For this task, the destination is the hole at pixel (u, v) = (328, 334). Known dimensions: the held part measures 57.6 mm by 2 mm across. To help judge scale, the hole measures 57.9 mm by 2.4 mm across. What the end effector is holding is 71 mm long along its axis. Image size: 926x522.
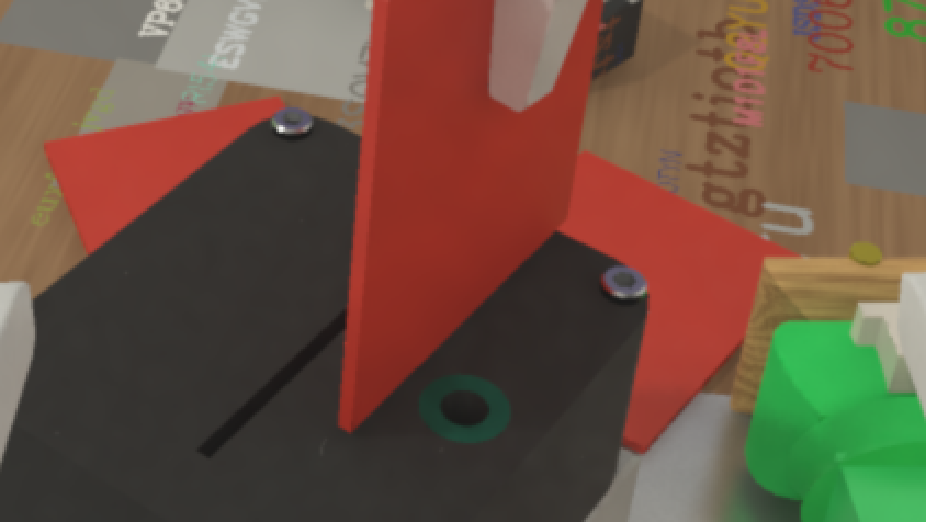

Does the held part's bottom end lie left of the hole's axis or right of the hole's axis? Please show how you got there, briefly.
Leading end at (460, 316), hole at (328, 334)
Gap along the axis ≈ 0.5 mm
Pushed straight in, it lands at (460, 318)
Its miss has a component of 129.3 px right
Scale that way ≈ 6.93 px/mm
Offset = 129.3 / 6.93 = 18.7 mm
Answer: Right
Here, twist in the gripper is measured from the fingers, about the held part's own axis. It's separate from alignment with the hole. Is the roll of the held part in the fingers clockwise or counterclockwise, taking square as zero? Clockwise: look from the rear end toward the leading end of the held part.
Counterclockwise
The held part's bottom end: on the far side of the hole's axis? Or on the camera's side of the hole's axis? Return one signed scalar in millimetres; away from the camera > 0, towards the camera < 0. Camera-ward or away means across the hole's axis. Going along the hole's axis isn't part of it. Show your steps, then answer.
Leading end at (460, 316), hole at (328, 334)
Gap along the axis ≈ 0.5 mm
Pushed straight in, it lands at (460, 318)
Its miss has a component of 28.8 px away from the camera
Scale that way ≈ 4.87 px/mm
Offset = 28.8 / 4.87 = 5.9 mm
Answer: 5.9
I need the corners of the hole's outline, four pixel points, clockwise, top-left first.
(196, 449), (431, 226), (444, 233), (210, 458)
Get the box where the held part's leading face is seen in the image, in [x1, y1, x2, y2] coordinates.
[340, 215, 565, 432]
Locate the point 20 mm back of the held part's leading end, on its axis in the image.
(473, 211)
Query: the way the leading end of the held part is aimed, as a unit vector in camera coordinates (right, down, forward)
[-0.04, 0.81, 0.58]
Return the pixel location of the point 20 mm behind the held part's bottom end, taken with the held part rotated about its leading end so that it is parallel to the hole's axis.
(472, 212)
